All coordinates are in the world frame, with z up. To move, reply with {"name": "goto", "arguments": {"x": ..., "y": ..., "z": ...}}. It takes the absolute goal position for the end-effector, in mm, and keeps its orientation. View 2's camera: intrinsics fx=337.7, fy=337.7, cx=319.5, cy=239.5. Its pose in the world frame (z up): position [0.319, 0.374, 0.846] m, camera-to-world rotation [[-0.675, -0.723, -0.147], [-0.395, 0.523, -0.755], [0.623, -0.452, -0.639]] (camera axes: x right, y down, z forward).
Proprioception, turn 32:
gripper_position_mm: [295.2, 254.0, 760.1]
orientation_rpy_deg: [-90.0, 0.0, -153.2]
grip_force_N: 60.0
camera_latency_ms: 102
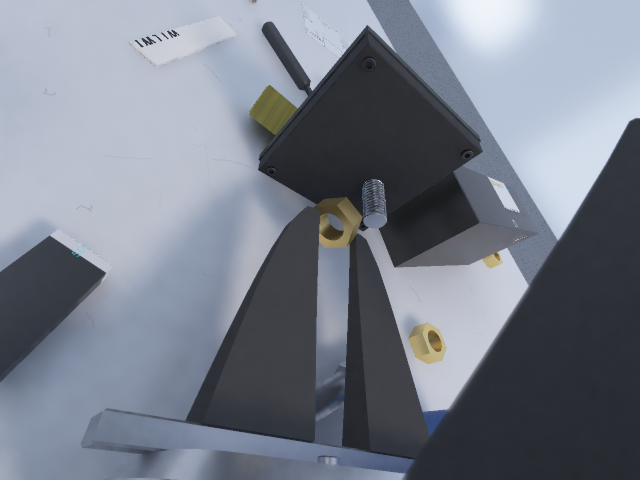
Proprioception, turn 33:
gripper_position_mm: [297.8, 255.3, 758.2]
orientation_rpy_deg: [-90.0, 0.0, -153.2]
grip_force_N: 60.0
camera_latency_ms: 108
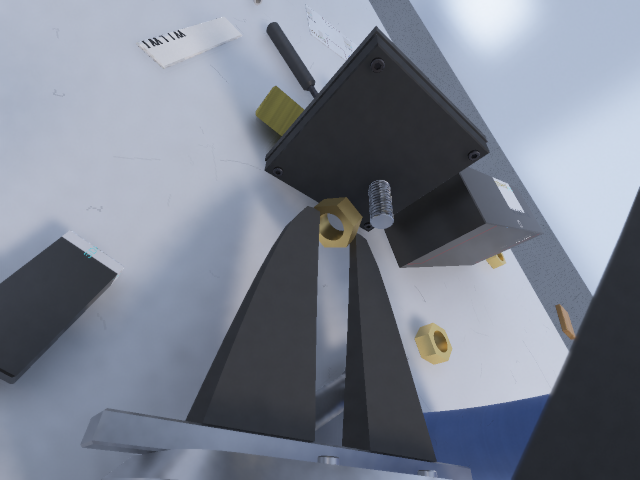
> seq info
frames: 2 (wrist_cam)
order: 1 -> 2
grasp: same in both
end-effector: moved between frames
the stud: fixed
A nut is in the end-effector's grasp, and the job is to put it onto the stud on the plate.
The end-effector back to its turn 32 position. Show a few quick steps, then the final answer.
Now at [297.8, 255.3, 758.2]
Move by [-2.6, -1.3, 1.9]
x: 297.8 - 2.6 = 295.2
y: 255.3 - 1.3 = 254.0
z: 758.2 + 1.9 = 760.1
So: {"name": "goto", "arguments": {"x": 295.2, "y": 254.0, "z": 760.1}}
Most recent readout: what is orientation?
[-90.0, 0.0, -153.2]
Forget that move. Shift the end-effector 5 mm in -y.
{"name": "goto", "arguments": {"x": 297.8, "y": 250.3, "z": 758.2}}
